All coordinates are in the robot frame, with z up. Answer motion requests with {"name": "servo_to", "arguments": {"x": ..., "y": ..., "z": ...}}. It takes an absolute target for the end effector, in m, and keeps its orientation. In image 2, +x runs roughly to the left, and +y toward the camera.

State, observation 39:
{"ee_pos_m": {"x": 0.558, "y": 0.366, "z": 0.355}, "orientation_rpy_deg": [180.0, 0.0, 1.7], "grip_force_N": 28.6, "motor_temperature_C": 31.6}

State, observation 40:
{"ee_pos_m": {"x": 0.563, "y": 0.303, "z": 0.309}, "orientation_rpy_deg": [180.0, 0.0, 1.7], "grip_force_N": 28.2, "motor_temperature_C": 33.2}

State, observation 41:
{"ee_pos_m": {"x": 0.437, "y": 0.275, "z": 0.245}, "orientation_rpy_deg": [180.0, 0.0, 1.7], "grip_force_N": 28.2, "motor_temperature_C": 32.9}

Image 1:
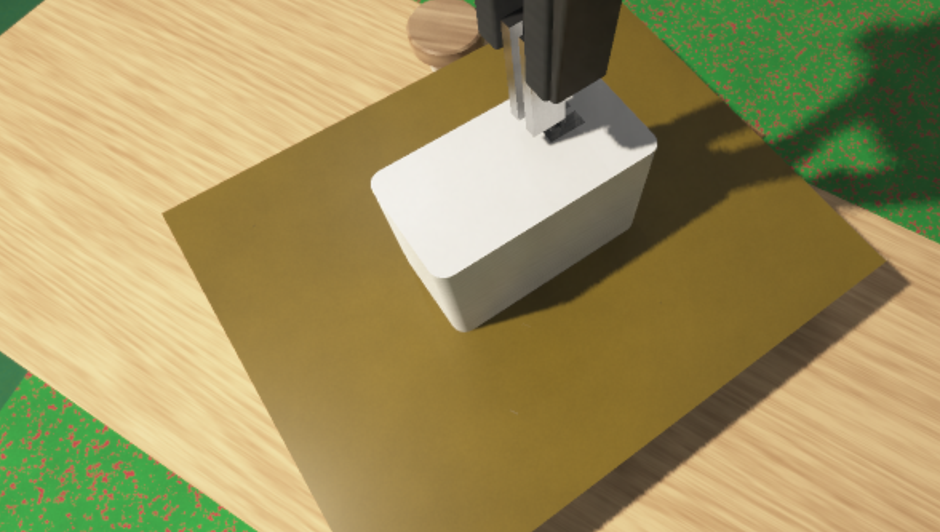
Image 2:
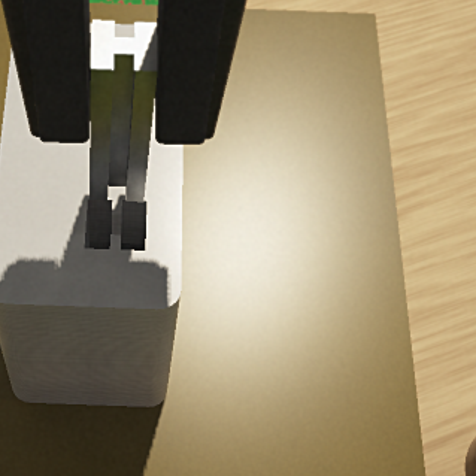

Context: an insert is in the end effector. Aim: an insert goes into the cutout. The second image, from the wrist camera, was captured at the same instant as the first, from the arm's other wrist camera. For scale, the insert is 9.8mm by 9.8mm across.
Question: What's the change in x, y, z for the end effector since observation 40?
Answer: {"x": -0.126, "y": -0.028, "z": -0.064}

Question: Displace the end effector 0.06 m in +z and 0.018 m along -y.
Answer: {"name": "servo_to", "arguments": {"x": 0.437, "y": 0.257, "z": 0.305}}

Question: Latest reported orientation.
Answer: [180.0, 0.0, 1.7]
